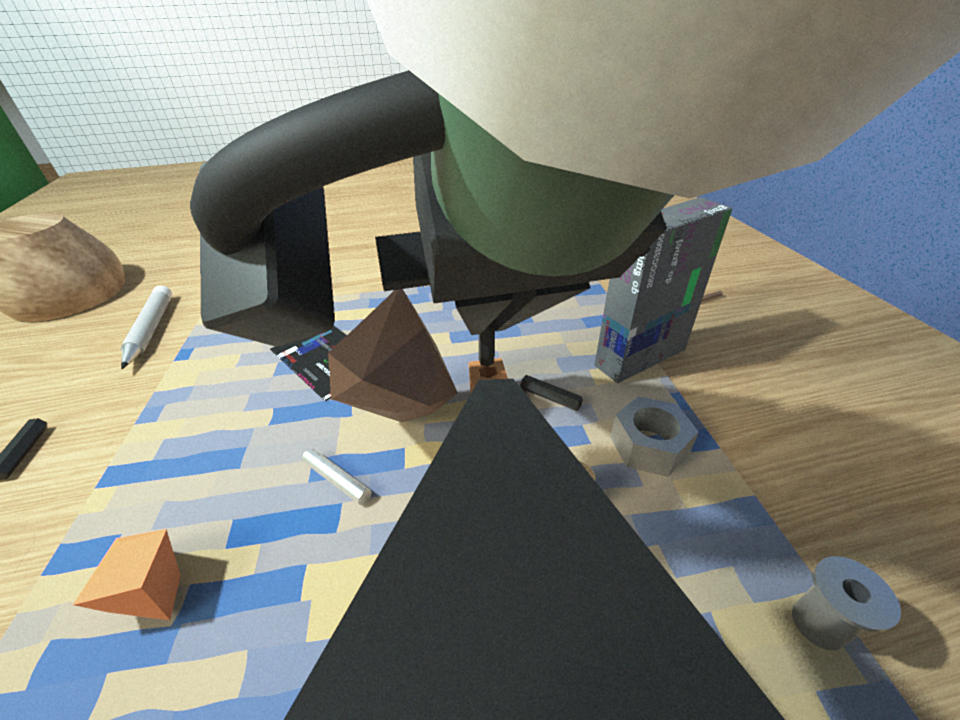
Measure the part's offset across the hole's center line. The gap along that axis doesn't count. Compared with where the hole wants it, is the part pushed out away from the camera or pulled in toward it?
Pushed out
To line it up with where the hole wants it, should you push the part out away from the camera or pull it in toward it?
Pull in
